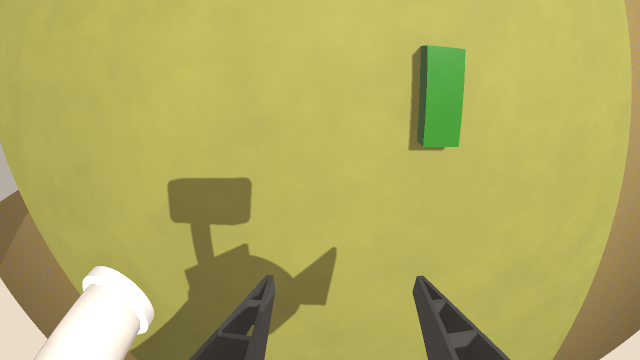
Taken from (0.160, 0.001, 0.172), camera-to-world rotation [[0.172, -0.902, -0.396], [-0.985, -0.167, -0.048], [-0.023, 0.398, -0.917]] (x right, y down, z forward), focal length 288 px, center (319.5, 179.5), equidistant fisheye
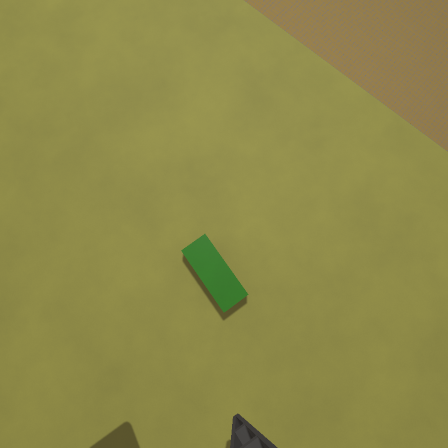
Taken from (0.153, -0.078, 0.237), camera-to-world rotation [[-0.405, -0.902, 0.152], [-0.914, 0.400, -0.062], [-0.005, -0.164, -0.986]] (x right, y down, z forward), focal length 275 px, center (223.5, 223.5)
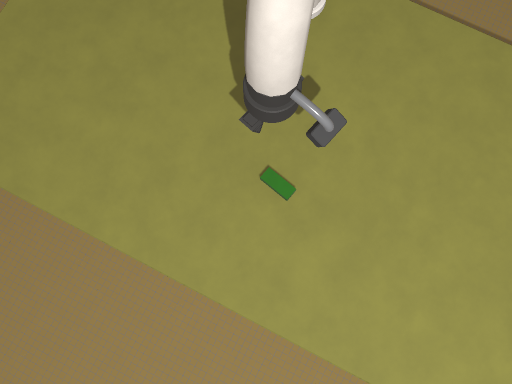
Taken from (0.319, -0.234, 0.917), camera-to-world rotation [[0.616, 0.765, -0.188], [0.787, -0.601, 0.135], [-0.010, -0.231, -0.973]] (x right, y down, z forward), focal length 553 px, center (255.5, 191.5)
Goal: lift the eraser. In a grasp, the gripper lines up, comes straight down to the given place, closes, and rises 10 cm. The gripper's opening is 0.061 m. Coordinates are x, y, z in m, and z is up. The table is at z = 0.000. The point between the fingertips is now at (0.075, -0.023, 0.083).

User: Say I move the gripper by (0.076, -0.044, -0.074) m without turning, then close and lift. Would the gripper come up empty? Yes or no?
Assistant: No
